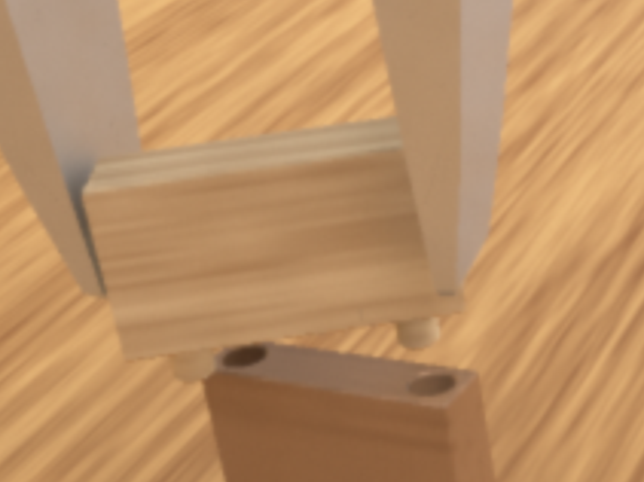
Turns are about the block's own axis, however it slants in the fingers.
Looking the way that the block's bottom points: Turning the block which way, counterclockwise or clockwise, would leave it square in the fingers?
Clockwise

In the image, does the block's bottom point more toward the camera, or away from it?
Away

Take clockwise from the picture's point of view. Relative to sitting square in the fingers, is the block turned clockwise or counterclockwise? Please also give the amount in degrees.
16 degrees counterclockwise

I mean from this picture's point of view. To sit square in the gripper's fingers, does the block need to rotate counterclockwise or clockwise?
Clockwise
